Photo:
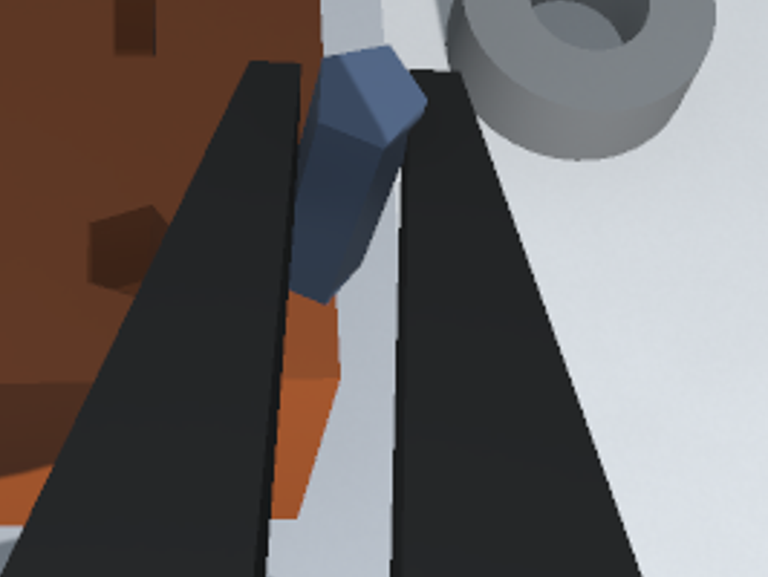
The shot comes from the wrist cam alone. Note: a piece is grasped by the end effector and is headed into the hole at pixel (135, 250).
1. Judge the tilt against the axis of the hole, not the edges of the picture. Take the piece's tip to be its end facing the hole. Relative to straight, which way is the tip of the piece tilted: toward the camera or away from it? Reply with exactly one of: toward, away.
away

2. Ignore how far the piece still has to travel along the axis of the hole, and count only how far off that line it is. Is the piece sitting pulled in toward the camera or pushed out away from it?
Pulled in toward the camera, 2 mm.

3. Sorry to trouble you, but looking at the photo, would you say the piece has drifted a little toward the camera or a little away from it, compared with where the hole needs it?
toward

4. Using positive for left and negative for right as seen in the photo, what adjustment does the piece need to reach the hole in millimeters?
+15 mm

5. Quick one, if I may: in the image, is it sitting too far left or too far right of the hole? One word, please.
right

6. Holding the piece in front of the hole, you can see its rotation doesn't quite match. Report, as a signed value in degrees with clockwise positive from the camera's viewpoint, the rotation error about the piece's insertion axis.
+6 degrees
